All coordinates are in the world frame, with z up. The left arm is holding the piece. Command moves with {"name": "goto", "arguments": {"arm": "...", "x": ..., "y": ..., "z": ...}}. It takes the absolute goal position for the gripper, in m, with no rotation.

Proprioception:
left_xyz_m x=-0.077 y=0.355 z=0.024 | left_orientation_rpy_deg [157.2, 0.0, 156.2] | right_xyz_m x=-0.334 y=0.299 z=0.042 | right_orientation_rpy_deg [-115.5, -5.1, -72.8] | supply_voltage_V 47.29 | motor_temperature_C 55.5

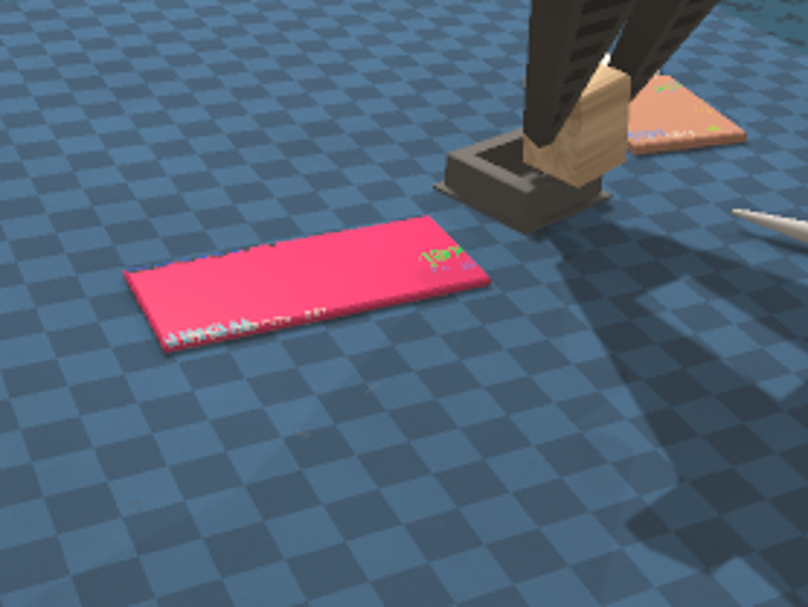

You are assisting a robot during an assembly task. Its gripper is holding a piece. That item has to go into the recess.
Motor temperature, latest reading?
55.5 C

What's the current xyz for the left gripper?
x=-0.077 y=0.355 z=0.024
